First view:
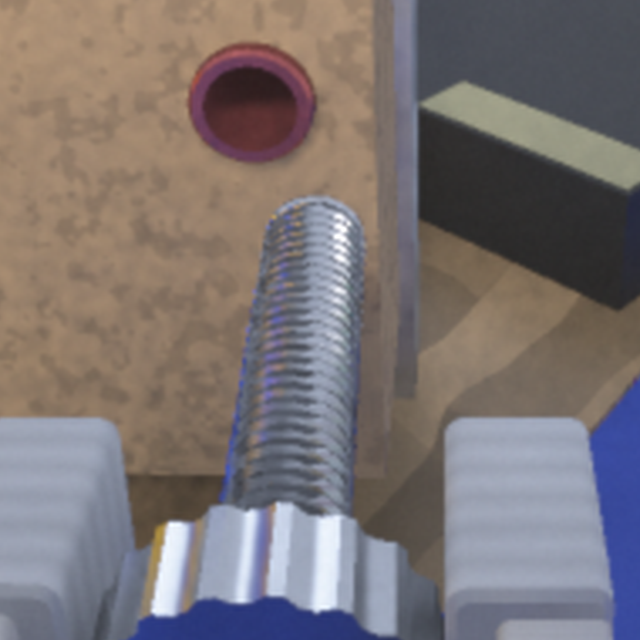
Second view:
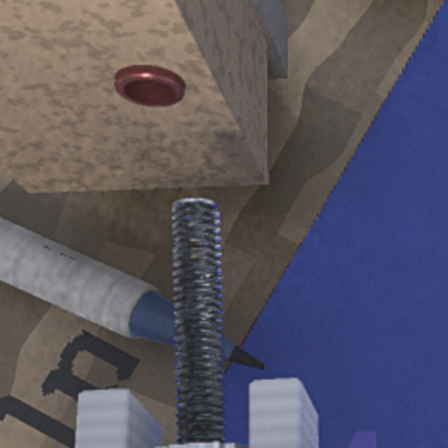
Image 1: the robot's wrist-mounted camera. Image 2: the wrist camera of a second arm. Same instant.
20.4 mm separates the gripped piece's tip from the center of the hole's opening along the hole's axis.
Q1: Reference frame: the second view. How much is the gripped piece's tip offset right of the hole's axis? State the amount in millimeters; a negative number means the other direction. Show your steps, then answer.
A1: Tip at (195, 206), hole at (150, 92)
Gap along the axis ≈ 20.4 mm
Pushed straight in, it lands at (196, 93)
Its miss has a component of 47.0 px right
Scale that way ≈ 6.14 px/mm
Offset = 47.0 / 6.14 = 7.7 mm
=> 7.7

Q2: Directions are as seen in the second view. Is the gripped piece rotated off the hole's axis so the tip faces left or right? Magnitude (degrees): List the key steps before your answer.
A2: Tip at (195, 206)
30 mm back along its center line: (200, 380)
If it were straight, that would be at (194, 381)
The difference has a component of 5.9 px right
At about 6.39 px/mm, that's 5.9 / 6.39 = 0.9 mm
Its tail end leans asin(0.9 / 30) = 2° that way, so its tip points left
=> Left, 2°

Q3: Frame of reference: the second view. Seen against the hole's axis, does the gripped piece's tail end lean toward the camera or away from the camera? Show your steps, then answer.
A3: If it were straight, the gripped piece would be seen about 68° from end-on
It's seen about 67° from end-on
Its tail end leans 68 - 67 = 1° toward the camera, so its tip points away from the camera
=> Toward
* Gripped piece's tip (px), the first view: (315, 237)
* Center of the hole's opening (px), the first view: (250, 109)
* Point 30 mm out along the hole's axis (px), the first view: (195, 298)
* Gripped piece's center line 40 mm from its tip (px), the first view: (277, 607)
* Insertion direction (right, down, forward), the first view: [0.03, -0.63, 0.78]
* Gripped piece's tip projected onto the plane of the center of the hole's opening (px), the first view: (337, 117)

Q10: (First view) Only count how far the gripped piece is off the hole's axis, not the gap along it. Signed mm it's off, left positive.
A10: -7.7 mm

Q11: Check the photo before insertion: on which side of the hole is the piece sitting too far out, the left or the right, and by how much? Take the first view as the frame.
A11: The right, 7.7 mm
